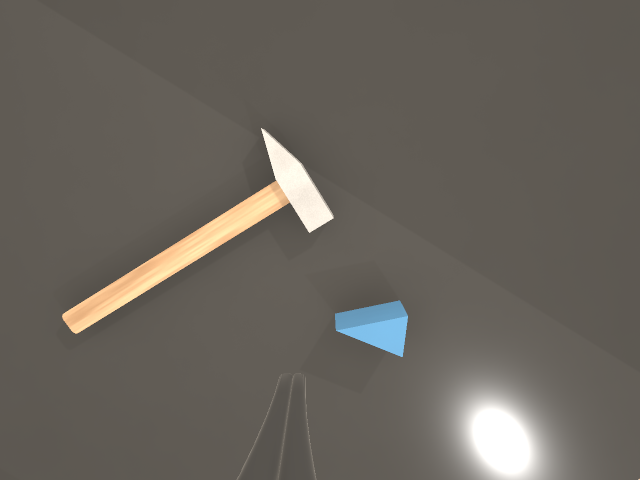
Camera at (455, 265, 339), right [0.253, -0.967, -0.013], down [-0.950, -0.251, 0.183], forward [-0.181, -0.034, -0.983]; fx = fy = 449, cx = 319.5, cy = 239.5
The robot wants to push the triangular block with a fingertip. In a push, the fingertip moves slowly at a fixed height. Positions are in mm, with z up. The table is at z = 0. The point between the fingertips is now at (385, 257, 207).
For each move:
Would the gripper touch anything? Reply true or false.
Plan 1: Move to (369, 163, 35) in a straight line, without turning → false
